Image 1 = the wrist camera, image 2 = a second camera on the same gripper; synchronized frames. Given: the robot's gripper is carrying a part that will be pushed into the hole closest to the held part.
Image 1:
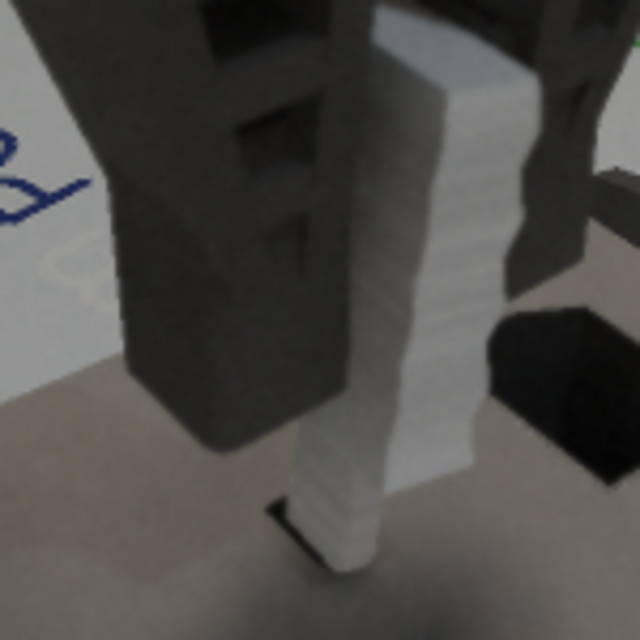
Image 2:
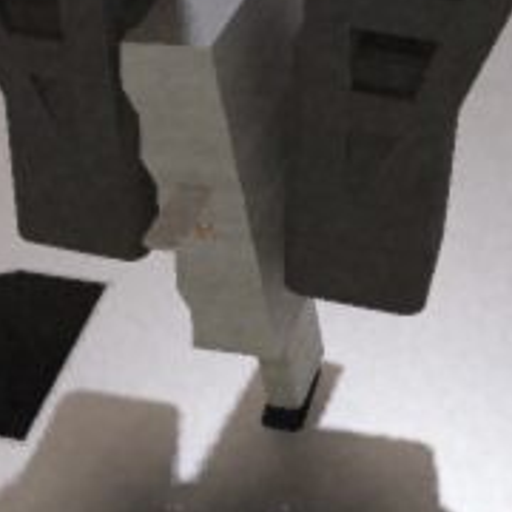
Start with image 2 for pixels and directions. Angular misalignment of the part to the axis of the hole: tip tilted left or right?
right
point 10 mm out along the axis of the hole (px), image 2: (287, 297)
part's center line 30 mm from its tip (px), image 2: (226, 48)
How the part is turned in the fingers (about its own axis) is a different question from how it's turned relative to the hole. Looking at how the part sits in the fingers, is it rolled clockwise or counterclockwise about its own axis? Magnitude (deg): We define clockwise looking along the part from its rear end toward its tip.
clockwise, 5 degrees
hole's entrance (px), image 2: (291, 395)
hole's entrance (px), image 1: (313, 528)
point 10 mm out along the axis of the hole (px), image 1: (318, 409)
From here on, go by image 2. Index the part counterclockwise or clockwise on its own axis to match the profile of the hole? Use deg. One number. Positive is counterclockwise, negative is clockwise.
+5
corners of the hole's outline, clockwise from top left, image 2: (281, 359), (323, 366), (301, 433), (257, 426)
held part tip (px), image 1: (328, 538)
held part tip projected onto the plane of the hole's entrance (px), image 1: (328, 542)
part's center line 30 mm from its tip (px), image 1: (395, 112)
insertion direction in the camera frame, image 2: [0.03, 0.82, 0.57]
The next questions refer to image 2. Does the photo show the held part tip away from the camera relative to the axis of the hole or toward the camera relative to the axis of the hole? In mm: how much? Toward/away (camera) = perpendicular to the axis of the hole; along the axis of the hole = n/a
away, 1 mm
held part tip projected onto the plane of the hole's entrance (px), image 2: (296, 381)
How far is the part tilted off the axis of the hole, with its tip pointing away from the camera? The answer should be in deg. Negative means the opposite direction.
-1
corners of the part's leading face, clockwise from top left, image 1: (282, 514), (319, 502), (376, 563), (339, 576)
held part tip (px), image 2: (296, 377)
